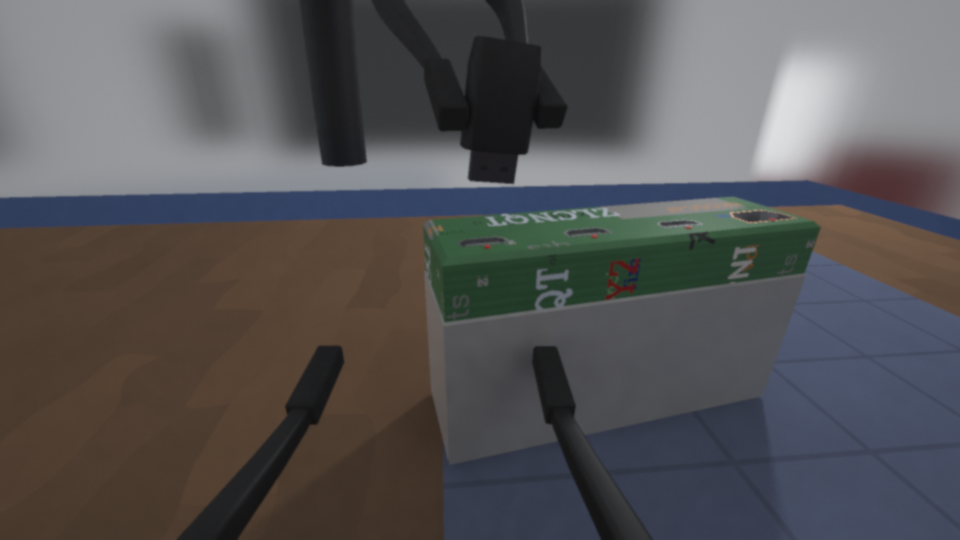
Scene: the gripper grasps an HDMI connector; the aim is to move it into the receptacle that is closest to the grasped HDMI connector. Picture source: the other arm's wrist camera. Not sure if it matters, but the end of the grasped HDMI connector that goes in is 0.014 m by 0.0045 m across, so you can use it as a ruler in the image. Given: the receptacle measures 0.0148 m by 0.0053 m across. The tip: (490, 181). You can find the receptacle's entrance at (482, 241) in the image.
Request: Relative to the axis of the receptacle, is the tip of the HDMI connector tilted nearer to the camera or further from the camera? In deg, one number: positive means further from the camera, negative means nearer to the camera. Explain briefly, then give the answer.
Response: If it were straight, the HDMI connector would be seen about 78° from end-on
It's seen about 80° from end-on
Its upper end leans 80 - 78 = 2° further from the camera, so its tip points nearer to the camera
=> -2

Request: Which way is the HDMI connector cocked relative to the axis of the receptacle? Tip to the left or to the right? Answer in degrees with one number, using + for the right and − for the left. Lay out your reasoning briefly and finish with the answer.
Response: Tip at (490, 181)
30 mm back along its center line: (504, 72)
If it were straight, that would be at (491, 71)
The difference has a component of 12.6 px to the right
At about 3.65 px/mm, that's 12.6 / 3.65 = 3.5 mm
Its upper end leans asin(3.5 / 30) = 7° that way, so its tip points to the left
=> -7

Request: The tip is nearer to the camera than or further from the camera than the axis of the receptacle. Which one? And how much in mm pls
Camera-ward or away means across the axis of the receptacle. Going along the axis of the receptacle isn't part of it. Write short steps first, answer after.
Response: Tip at (490, 181), receptacle at (482, 241)
Gap along the axis ≈ 18.9 mm
Pushed straight in, it lands at (489, 240)
Its miss has a component of 1.2 px further from the camera
Scale that way ≈ 1.08 px/mm
Offset = 1.2 / 1.08 = 1.1 mm
=> 1.1 mm further
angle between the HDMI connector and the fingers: 63°
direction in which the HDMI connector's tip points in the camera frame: [-0.12, 0.92, 0.38]
